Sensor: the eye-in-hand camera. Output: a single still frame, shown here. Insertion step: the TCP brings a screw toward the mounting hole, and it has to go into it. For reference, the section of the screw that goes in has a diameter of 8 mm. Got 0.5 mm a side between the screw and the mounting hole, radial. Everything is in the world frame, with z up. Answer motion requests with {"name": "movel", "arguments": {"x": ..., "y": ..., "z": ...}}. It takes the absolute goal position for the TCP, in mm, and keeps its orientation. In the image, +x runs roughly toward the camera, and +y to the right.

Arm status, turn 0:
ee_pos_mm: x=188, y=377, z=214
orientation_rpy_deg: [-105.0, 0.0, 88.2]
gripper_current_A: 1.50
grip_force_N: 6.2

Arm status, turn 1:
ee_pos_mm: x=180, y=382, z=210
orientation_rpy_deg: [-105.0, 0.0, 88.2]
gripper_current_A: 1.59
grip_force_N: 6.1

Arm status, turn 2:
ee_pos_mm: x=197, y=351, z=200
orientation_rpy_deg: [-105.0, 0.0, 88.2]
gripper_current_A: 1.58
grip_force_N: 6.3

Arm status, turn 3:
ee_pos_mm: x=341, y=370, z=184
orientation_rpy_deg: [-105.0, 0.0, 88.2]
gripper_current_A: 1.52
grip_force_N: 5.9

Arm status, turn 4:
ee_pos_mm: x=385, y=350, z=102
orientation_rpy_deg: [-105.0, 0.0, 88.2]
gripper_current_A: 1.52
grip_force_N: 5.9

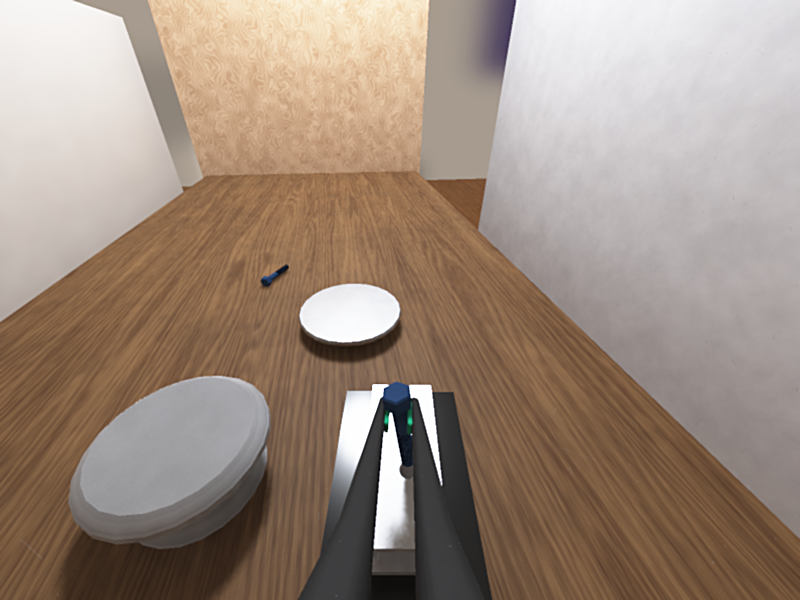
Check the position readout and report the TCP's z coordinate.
102 mm
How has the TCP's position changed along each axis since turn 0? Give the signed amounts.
x=197, y=-27, z=-112
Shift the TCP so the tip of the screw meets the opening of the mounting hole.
{"name": "movel", "arguments": {"x": 385, "y": 350, "z": 93}}
